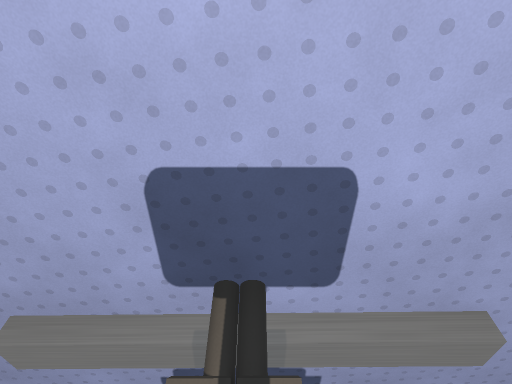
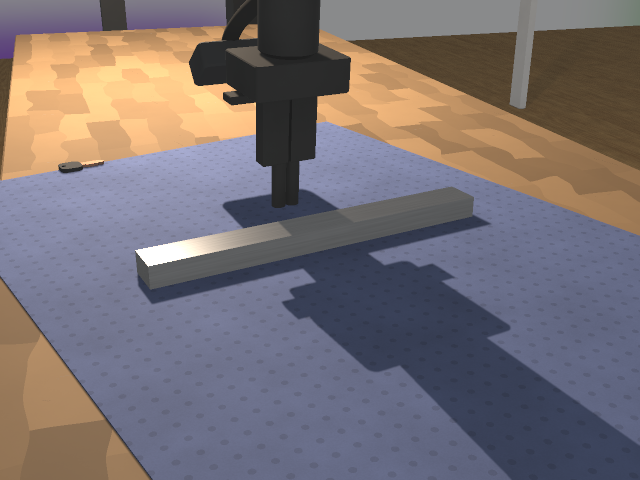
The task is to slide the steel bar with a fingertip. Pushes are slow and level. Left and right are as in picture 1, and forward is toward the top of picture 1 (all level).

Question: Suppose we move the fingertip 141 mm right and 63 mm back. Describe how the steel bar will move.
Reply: It slides, and turns clockwise by about 10° (seen from above).

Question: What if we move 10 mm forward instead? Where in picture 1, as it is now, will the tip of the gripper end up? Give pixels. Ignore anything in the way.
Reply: (238, 271)
